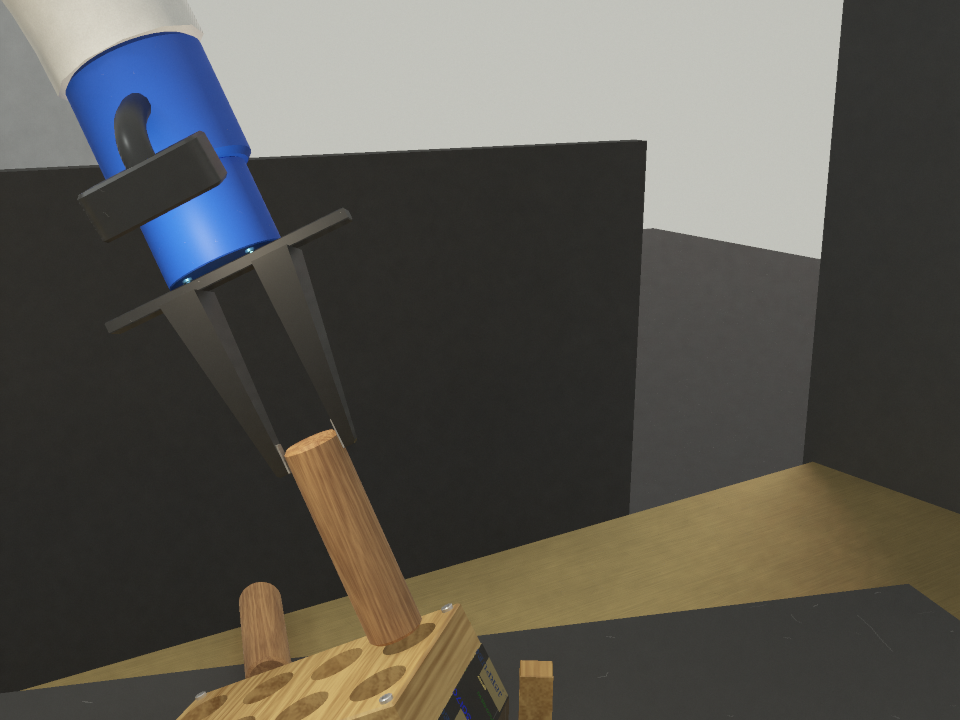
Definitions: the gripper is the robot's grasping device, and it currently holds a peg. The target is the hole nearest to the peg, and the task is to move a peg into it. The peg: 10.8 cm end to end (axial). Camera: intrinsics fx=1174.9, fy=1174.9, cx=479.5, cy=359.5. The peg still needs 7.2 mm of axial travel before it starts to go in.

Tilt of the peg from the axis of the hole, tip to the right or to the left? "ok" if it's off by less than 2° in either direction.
Left
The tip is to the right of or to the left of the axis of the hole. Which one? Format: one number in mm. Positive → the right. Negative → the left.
-4
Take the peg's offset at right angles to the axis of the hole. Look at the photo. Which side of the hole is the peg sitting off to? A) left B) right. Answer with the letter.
A
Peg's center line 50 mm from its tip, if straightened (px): (352, 546)
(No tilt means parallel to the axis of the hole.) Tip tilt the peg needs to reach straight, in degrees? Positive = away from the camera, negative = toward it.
-2.0°
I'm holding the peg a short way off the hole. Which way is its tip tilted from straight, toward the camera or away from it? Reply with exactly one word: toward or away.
away
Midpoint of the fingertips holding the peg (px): (318, 460)
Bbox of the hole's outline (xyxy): [382, 622, 435, 654]
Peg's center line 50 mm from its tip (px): (357, 545)
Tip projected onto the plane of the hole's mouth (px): (403, 645)
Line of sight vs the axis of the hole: 73.4°
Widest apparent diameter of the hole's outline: 59 px
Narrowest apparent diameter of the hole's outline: 17 px
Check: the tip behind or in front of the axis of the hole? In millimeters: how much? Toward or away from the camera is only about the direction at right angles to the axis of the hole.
In front, 6 mm
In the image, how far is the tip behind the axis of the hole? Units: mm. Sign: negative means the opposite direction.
-6
